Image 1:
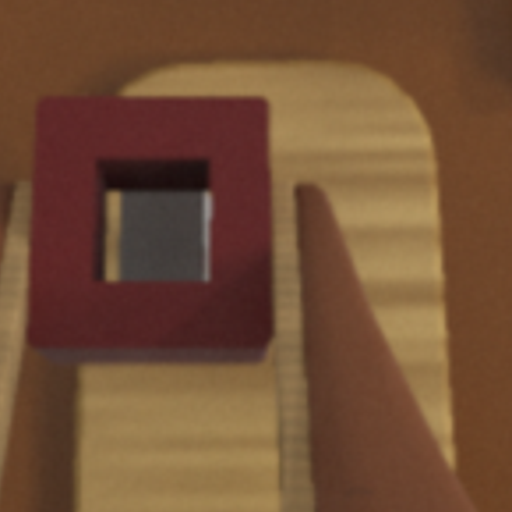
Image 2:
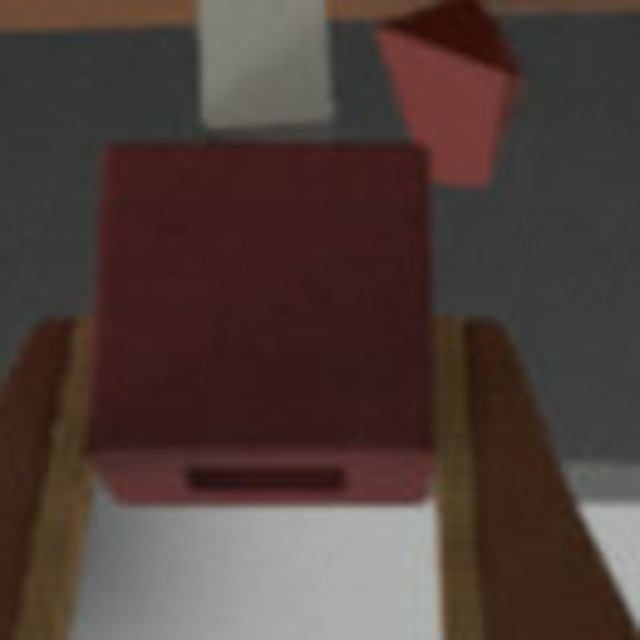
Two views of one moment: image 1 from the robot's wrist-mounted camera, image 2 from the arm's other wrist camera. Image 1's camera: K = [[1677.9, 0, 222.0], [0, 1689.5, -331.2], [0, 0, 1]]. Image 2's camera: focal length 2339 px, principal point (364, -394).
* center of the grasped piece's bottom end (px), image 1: (158, 246)
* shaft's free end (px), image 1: (162, 236)
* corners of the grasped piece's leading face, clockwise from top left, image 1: (55, 135), (265, 135), (267, 363), (45, 363)
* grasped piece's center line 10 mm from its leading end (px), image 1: (154, 229)
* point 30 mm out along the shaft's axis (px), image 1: (119, 179)
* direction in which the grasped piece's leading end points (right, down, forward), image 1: [0.00, 0.44, 0.90]
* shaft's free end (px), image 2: (270, 143)
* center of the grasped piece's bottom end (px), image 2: (272, 187)
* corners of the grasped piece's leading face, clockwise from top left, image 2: (101, 142), (431, 142), (424, 227), (130, 227)
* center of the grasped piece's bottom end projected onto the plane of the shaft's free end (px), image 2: (269, 137)
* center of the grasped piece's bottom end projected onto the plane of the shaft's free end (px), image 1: (162, 250)
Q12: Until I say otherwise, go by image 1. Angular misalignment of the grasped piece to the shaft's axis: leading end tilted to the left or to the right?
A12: left
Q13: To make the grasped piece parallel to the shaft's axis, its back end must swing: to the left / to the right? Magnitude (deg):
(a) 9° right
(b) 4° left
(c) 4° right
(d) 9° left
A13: b
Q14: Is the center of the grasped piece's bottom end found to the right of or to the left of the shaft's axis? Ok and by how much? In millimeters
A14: 0.0 mm
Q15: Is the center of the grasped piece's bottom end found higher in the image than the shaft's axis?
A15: no
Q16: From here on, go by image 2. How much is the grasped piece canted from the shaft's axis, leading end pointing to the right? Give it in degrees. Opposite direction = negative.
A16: 4
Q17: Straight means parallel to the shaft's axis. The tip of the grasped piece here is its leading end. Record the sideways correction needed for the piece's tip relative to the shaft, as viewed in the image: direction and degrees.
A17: Left, 4°
